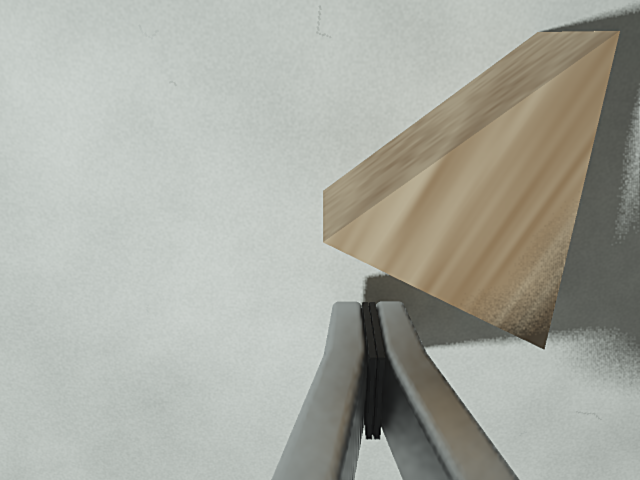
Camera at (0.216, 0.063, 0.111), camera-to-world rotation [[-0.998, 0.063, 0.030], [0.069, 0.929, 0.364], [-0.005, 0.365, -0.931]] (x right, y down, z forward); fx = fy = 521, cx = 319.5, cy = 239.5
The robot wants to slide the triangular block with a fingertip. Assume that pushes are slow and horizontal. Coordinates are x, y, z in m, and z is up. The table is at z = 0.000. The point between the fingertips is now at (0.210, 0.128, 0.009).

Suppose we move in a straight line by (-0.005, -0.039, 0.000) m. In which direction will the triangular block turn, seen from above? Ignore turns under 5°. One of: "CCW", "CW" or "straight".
CW
